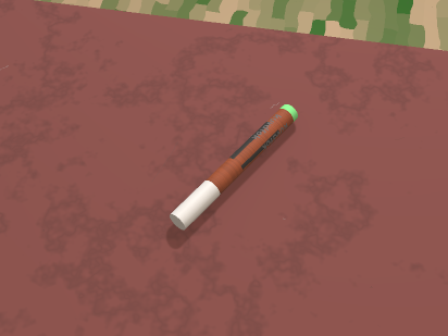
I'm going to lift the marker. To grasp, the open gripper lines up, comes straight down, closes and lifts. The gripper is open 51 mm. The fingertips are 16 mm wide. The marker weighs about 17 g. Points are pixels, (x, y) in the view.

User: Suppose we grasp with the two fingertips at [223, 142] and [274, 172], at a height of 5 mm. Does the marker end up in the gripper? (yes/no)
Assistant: yes
